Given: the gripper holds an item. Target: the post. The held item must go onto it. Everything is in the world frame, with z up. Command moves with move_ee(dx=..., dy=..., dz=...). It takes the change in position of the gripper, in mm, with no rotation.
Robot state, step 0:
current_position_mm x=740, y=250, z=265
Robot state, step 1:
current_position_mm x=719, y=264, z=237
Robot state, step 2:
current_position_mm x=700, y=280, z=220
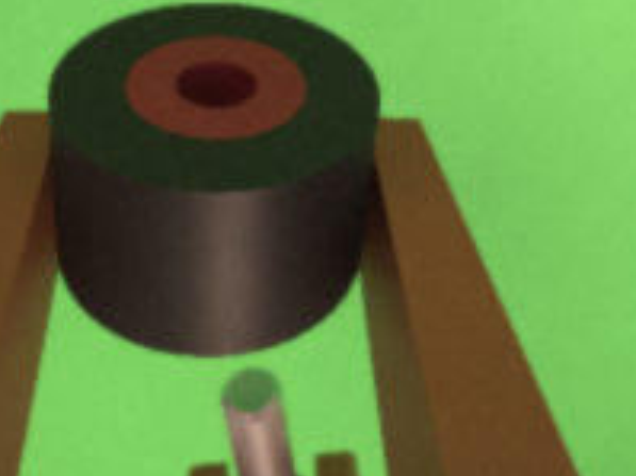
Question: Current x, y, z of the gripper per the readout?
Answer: x=700, y=280, z=220
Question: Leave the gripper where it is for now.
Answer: move_ee(dx=0, dy=0, dz=0)
